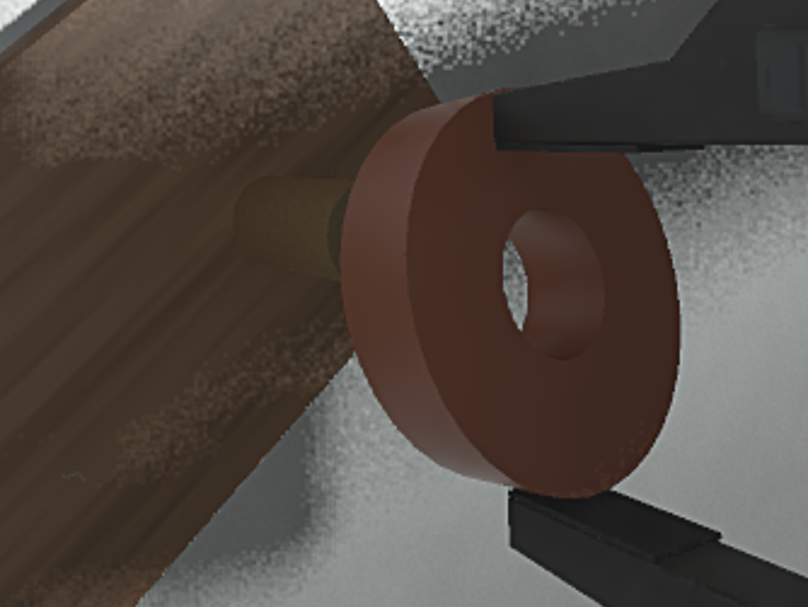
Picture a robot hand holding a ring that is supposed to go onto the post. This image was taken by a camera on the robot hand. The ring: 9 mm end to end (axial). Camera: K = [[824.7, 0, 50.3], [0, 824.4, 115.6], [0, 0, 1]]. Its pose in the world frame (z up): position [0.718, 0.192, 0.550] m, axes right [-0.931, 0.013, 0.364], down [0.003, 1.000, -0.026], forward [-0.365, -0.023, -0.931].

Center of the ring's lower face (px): [480, 283]
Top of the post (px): [369, 234]
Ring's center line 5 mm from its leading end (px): [521, 283]
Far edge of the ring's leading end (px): [600, 303]
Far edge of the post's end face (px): [409, 241]
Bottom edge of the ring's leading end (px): [487, 480]
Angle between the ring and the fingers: 10°
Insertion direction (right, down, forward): [-0.36, 0.03, 0.93]
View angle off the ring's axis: 51°
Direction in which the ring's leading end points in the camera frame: [-0.41, 0.19, 0.89]
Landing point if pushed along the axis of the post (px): [360, 260]

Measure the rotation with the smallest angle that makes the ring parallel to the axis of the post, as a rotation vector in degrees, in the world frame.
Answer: [-10, 3, 0]

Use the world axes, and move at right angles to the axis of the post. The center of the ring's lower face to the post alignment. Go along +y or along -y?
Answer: -y

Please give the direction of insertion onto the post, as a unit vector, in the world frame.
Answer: [0.00, 0.00, -1.00]

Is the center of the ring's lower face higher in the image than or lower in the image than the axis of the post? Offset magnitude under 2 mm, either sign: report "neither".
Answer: Lower

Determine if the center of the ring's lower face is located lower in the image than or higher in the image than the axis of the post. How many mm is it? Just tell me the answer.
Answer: Lower, 3.6 mm

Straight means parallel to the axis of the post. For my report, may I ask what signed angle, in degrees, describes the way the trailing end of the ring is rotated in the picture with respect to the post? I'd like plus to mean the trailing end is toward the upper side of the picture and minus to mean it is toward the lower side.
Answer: +10°

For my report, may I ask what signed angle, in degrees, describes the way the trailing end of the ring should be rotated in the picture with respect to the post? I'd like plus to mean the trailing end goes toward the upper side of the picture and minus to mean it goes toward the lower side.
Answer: -10°
